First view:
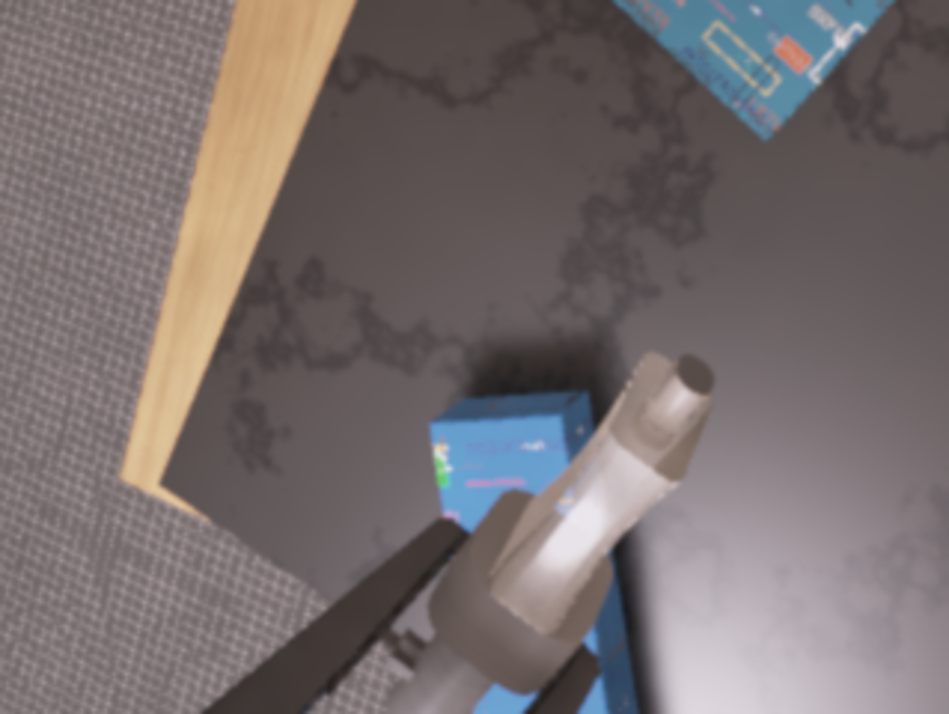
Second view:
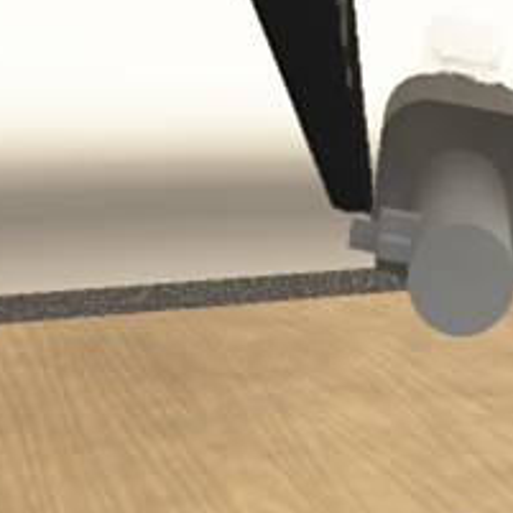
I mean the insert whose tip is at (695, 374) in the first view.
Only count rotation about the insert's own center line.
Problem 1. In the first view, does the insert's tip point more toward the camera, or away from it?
toward
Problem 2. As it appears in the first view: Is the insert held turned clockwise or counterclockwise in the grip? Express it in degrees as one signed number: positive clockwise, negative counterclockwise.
-9
